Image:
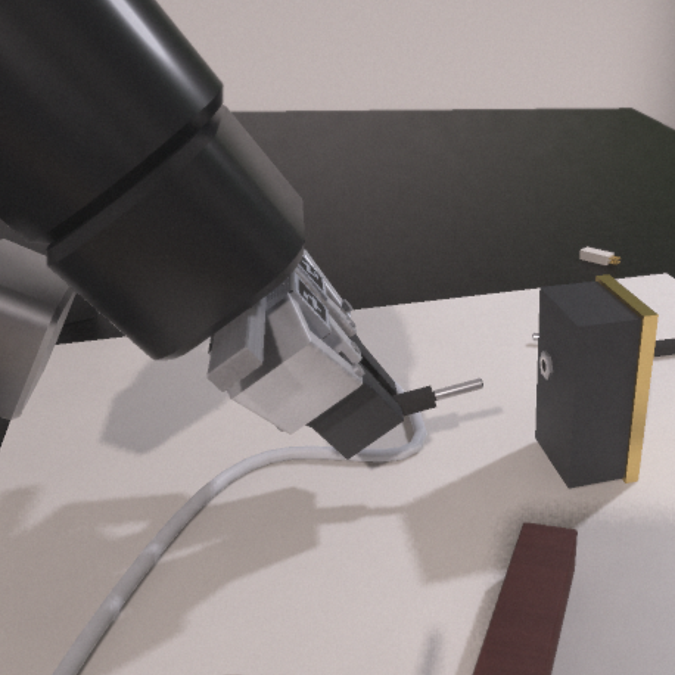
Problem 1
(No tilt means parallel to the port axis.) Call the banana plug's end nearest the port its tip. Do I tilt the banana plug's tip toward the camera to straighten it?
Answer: No.

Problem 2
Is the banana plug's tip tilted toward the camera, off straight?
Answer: Yes.

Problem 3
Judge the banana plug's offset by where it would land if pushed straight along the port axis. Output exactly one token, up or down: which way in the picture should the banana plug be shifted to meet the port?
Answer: up

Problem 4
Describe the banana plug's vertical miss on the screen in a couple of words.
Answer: Too far down

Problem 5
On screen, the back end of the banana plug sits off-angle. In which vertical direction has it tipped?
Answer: Down

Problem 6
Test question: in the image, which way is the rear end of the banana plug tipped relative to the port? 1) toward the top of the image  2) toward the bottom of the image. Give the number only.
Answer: 2

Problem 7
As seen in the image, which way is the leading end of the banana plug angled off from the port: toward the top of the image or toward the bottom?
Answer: top
